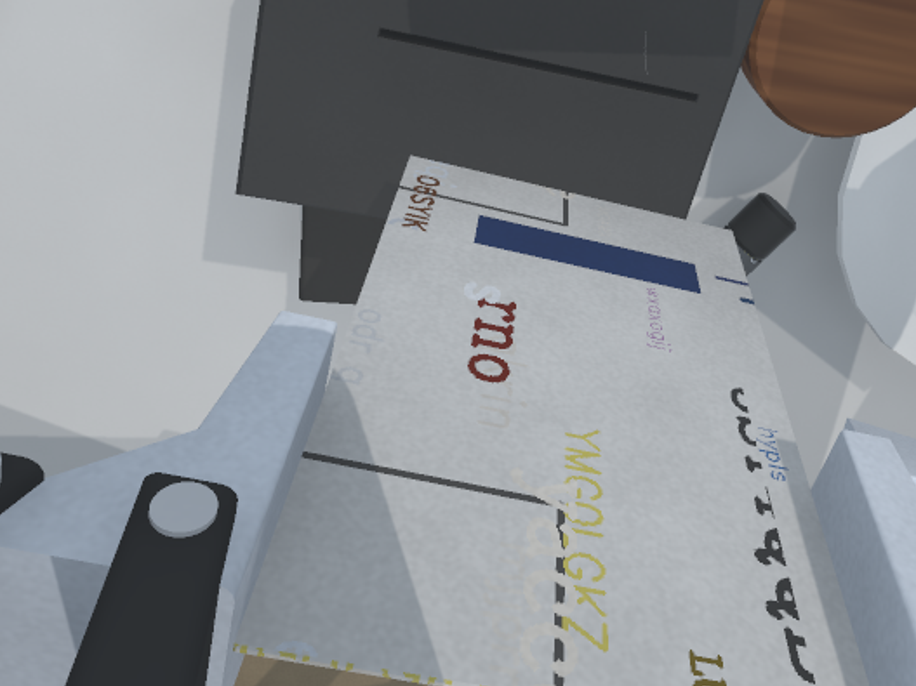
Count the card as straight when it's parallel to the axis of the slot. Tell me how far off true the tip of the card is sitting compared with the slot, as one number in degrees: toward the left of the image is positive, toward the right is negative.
-6.7°
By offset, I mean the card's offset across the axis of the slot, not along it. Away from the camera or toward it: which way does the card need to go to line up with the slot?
toward
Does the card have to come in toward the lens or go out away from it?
in
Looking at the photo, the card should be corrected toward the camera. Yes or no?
Yes
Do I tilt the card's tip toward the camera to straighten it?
Yes.
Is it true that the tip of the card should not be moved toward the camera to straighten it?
No
